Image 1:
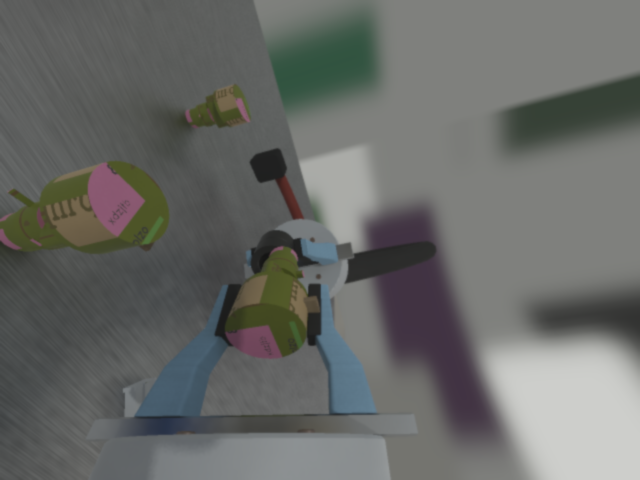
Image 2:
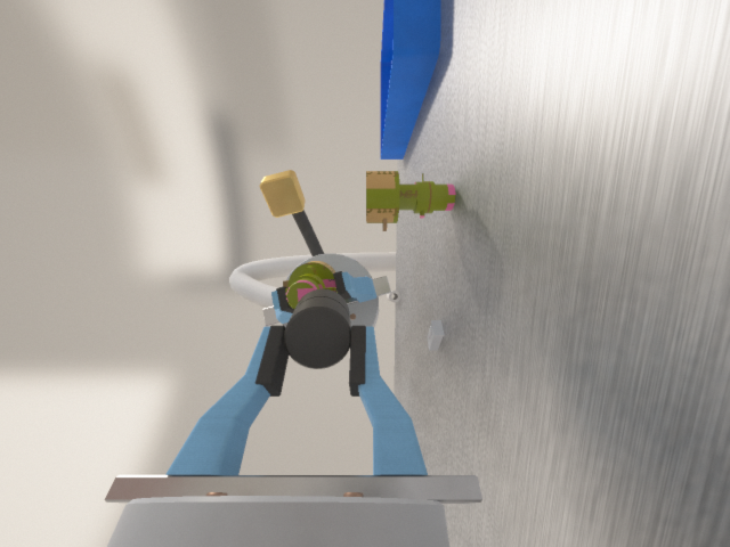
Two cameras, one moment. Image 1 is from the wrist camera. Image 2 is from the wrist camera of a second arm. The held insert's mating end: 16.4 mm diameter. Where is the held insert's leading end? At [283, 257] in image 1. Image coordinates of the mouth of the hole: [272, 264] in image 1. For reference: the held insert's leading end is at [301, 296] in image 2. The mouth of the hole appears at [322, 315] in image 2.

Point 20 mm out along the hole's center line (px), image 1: [266, 282]
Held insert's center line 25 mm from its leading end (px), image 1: [277, 285]
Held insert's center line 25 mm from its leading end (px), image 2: [310, 288]
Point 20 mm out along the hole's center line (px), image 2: [324, 303]
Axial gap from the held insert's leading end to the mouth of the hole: 9.6 mm
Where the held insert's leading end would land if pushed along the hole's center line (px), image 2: [299, 301]
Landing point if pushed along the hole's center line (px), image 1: [285, 250]
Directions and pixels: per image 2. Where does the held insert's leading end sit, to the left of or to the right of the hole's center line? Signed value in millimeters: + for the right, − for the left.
-12.9
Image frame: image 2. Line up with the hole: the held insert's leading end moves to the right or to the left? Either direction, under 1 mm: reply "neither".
Right
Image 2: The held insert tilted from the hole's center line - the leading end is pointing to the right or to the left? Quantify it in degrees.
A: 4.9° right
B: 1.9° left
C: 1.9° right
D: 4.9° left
D
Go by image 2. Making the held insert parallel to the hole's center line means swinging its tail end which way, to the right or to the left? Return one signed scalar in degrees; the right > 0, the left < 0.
-4.9
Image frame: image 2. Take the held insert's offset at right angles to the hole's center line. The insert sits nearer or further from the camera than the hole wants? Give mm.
Nearer, 3.3 mm.
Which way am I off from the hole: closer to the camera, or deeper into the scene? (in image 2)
Closer to the camera.
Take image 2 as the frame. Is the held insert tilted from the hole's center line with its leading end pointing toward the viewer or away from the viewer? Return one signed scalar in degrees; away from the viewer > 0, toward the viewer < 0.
-3.8
